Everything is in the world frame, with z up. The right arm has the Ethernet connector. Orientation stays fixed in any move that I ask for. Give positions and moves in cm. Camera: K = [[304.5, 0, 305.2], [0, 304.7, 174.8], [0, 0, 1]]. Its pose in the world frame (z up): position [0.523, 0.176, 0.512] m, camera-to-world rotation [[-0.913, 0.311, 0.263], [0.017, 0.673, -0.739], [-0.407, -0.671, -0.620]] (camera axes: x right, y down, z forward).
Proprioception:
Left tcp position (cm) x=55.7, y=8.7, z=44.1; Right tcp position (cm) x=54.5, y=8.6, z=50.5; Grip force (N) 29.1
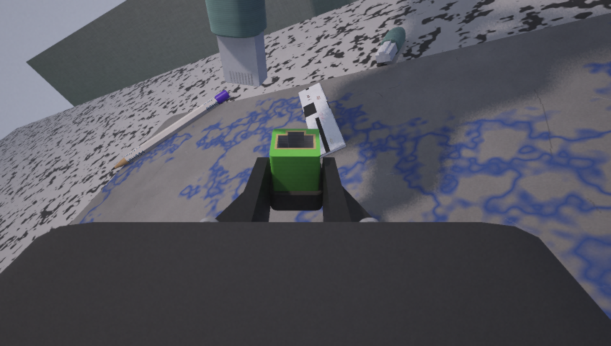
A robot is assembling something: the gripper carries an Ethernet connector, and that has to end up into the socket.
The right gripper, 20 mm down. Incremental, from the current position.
x=0.0, y=0.0, z=-2.0

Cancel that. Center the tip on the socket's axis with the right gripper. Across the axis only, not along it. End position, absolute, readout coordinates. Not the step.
x=53.1, y=9.3, z=49.9
